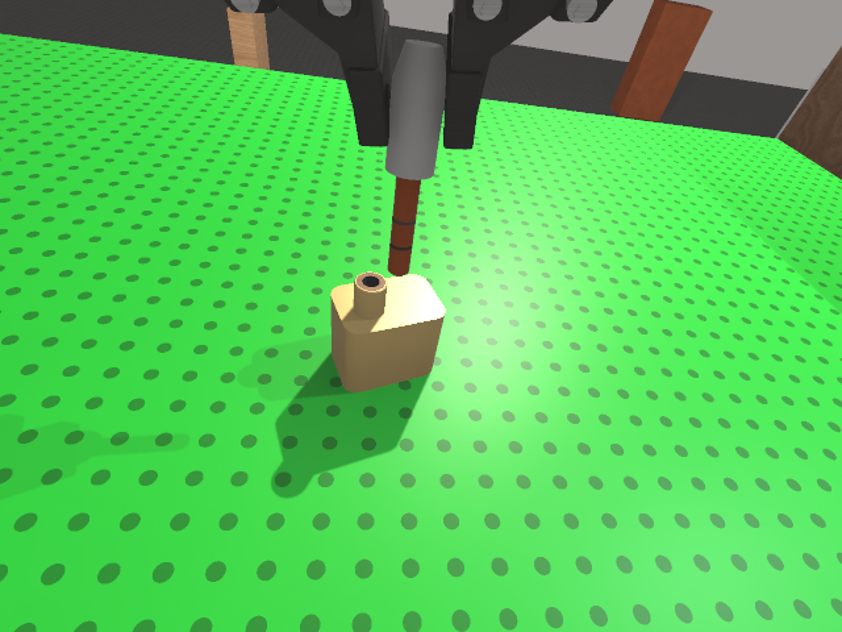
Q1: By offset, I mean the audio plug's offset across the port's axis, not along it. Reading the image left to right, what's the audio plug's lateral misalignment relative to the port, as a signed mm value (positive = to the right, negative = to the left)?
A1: +8 mm
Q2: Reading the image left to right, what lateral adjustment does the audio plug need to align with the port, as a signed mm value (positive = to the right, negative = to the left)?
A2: -8 mm
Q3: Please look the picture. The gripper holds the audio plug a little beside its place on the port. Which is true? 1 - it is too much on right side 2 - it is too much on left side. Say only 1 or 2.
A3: 1
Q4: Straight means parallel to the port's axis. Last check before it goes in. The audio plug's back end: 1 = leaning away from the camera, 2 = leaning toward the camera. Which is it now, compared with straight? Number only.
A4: 1
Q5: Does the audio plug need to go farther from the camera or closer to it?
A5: Farther from the camera, by 25 mm.
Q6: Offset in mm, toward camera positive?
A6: 25 mm
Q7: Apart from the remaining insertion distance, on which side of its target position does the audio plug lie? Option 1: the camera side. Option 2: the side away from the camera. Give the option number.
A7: 1
